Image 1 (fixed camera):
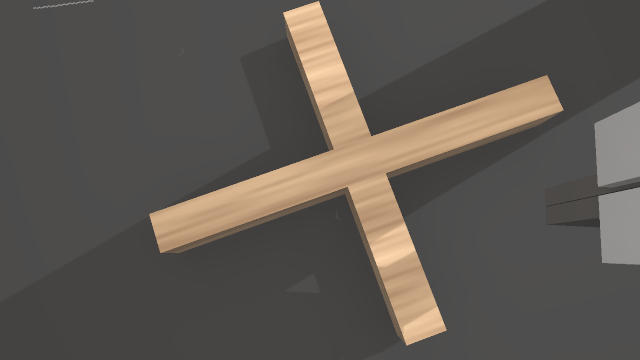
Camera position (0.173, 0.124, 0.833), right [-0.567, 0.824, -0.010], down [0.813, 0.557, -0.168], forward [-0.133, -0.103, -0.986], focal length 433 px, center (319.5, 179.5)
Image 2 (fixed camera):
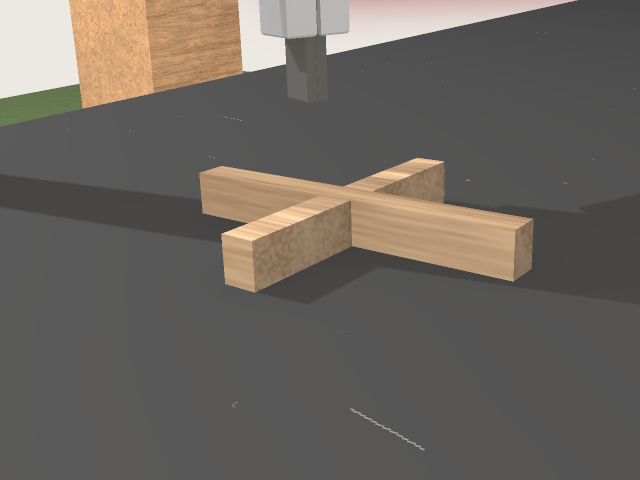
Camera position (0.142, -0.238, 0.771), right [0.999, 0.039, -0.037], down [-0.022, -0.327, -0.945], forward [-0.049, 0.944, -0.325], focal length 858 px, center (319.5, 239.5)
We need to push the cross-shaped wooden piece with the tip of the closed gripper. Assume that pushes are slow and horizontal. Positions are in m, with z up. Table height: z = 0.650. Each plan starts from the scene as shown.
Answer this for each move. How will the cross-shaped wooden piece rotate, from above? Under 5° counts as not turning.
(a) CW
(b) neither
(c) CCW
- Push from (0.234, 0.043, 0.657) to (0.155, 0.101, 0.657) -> b
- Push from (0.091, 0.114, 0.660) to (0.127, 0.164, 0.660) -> a
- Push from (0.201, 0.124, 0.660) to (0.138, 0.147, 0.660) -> c
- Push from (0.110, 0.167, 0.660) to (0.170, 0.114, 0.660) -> a
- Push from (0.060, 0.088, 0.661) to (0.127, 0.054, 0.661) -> c
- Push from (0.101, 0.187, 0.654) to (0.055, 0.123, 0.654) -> c
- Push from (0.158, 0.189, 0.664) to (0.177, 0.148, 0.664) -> a
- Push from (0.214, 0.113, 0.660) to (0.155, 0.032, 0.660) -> a
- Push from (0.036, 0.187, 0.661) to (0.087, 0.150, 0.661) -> b
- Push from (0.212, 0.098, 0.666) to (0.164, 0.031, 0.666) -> a
